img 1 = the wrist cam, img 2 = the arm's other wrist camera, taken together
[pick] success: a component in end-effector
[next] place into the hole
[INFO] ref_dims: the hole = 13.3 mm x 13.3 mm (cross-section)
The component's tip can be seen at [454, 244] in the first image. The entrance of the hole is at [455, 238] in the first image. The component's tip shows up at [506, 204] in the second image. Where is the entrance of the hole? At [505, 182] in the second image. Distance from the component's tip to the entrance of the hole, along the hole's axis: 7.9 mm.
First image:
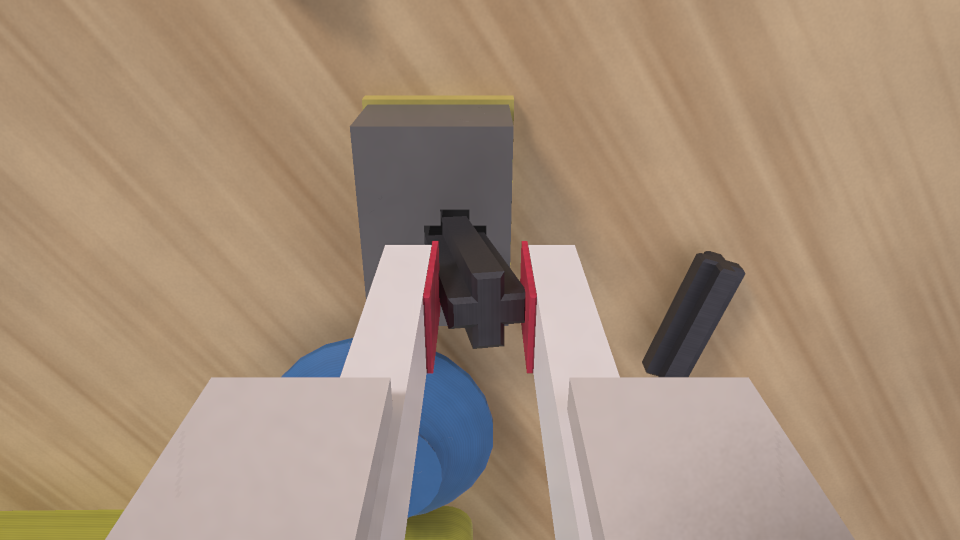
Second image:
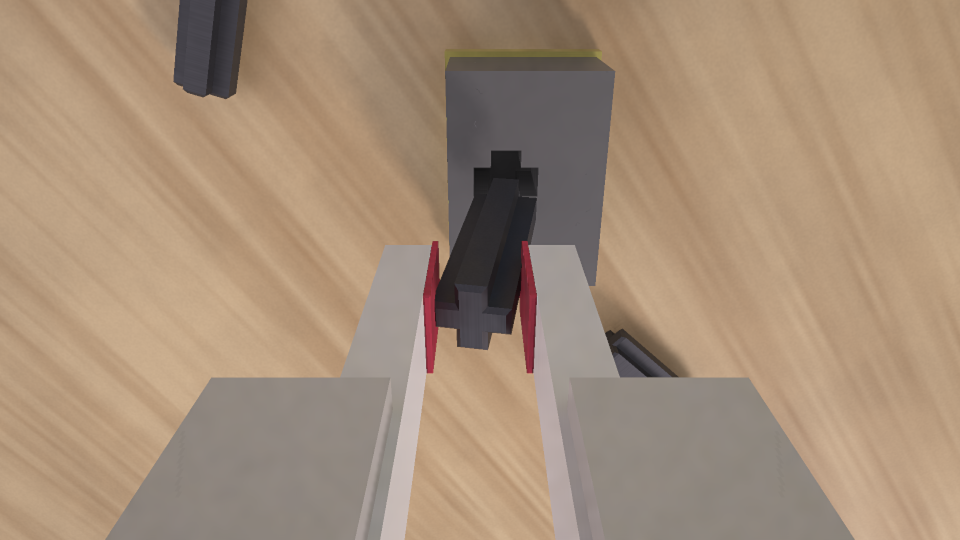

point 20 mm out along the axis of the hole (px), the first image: [451, 281]
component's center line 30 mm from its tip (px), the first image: [481, 296]
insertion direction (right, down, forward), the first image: [0.00, -0.44, 0.90]
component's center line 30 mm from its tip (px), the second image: [478, 294]
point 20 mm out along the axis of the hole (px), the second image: [509, 217]
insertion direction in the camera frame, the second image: [0.00, -0.44, 0.90]
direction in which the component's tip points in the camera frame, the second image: [0.18, -0.55, 0.81]
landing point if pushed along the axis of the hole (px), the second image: [504, 191]
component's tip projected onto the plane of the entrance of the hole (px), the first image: [455, 229]
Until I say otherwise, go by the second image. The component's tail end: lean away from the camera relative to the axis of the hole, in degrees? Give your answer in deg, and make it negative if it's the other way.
7
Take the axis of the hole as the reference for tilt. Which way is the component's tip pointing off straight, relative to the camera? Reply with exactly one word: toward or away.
toward
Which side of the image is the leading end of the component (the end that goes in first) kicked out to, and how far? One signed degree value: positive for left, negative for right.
-11°
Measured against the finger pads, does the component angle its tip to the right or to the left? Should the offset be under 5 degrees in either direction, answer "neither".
right
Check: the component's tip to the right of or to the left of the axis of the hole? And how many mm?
0 mm
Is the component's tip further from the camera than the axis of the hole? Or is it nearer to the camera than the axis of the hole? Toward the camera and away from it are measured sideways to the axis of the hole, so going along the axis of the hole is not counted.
further
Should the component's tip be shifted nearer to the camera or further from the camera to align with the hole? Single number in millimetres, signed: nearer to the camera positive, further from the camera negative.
2
